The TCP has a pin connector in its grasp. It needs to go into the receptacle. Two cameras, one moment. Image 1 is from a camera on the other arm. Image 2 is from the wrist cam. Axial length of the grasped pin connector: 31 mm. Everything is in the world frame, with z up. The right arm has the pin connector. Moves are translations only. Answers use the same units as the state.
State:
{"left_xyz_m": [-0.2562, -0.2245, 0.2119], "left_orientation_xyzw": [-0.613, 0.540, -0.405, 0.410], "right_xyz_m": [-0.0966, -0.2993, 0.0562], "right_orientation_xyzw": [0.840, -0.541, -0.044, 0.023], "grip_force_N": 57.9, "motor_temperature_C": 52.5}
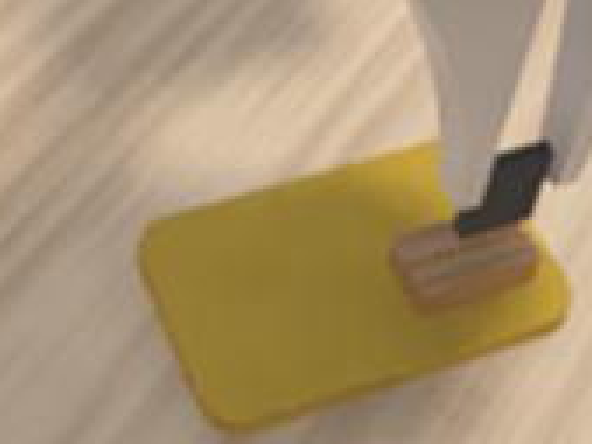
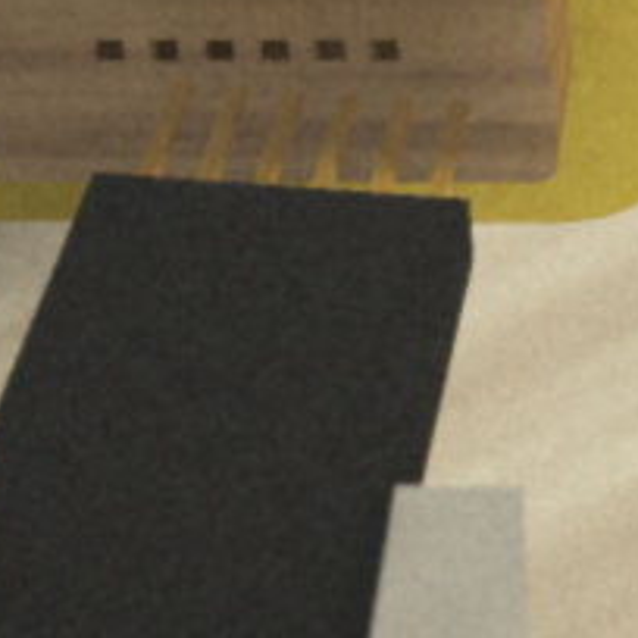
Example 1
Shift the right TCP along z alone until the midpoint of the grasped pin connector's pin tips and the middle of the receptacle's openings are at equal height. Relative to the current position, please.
[0.0000, 0.0000, -0.0018]
